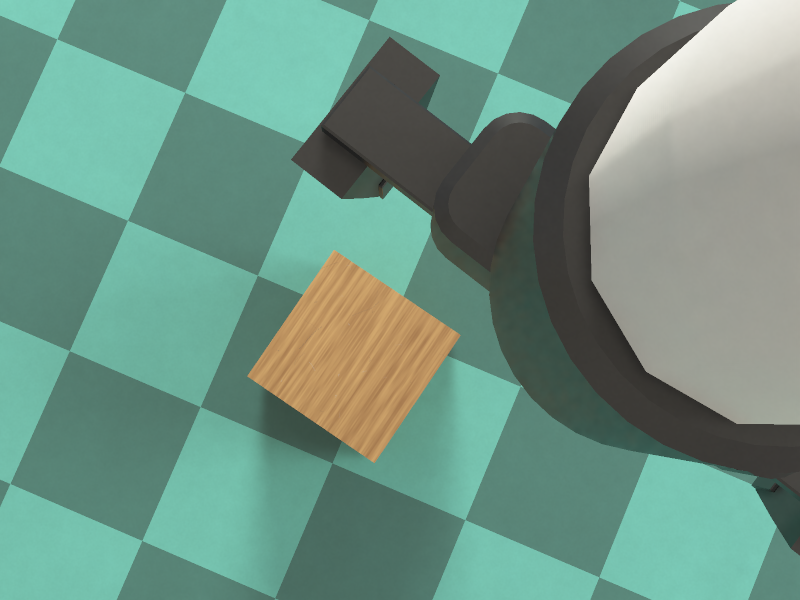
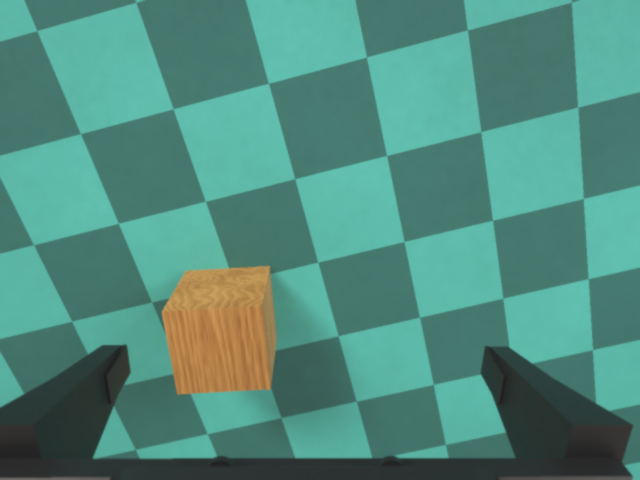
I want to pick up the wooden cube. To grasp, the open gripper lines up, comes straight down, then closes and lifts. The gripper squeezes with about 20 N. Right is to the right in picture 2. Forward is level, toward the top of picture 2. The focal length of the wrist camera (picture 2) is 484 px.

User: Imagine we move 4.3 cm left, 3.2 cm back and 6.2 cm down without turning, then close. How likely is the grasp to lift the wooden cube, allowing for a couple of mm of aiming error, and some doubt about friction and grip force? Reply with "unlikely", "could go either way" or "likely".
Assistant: could go either way

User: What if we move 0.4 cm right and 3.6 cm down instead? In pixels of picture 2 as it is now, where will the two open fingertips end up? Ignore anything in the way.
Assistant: (172, 303) and (460, 305)

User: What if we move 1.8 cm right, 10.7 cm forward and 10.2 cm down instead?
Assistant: (220, 4) and (474, 10)
